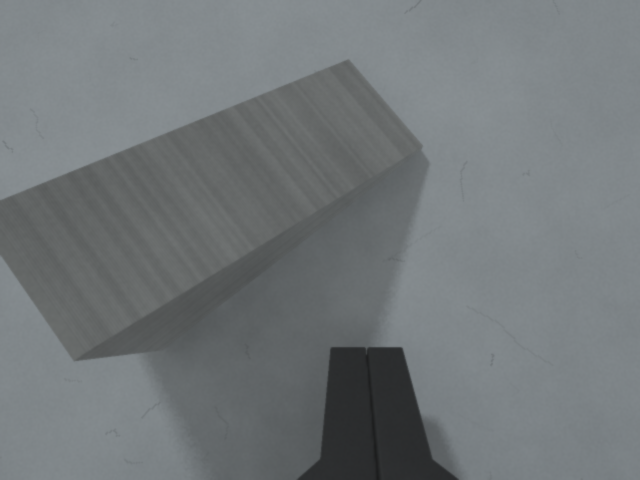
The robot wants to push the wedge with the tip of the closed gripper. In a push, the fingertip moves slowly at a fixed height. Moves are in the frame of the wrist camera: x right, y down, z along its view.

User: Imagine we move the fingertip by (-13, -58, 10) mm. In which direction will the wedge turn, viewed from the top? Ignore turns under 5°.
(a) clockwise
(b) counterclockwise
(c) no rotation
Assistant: b
